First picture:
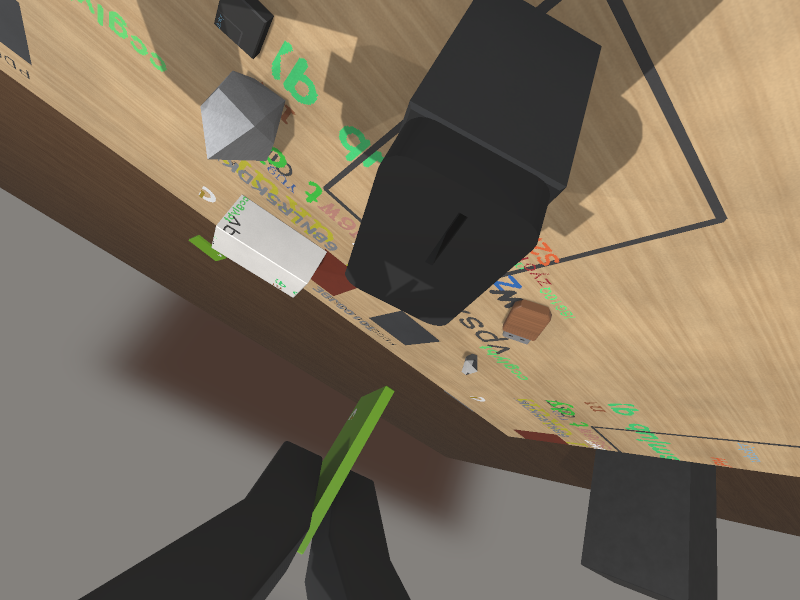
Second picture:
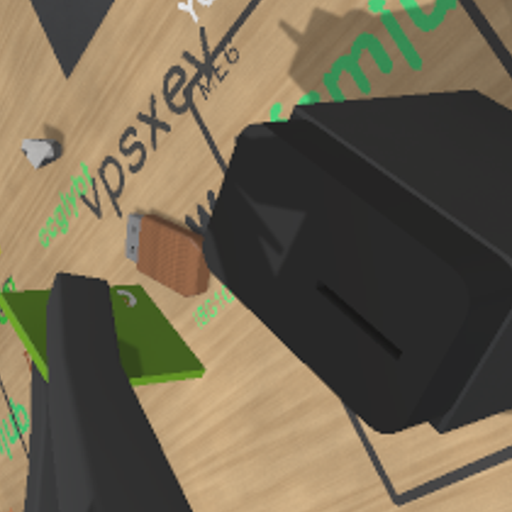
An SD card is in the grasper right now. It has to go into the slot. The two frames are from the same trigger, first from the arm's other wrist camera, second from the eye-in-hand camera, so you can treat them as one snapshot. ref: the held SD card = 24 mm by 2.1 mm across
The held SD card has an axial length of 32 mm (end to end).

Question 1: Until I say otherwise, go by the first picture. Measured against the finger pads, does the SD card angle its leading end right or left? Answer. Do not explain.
Right

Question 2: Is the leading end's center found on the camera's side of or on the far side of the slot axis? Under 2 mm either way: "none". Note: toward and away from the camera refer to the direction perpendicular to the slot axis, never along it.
Far side

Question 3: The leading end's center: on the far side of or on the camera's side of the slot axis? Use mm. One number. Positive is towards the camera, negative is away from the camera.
-9.4

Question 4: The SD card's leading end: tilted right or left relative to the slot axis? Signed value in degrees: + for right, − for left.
7

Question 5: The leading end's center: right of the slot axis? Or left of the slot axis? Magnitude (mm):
Left, 0.5 mm

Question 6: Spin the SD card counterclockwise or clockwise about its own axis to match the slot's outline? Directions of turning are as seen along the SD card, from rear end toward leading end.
Counterclockwise
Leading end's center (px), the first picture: [376, 393]
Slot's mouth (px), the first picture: [444, 241]
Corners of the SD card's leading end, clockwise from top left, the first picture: [361, 396], [386, 385], [394, 390], [368, 400]
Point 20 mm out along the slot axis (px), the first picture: [417, 304]
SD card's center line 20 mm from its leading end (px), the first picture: [327, 476]
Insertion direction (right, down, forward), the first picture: [0.37, -0.81, 0.46]
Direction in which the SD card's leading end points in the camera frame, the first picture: [0.48, -0.76, 0.44]
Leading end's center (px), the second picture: [170, 329]
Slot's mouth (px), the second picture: [356, 318]
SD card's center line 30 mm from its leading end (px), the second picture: [35, 341]
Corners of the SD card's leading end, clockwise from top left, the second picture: [141, 284], [207, 369], [202, 377], [137, 292]
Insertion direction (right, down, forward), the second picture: [0.86, -0.15, 0.49]
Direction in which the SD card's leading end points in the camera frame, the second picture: [0.84, -0.03, 0.53]
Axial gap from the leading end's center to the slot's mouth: 41.0 mm
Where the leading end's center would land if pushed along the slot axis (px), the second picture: [324, 293]
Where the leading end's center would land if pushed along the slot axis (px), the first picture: [434, 260]
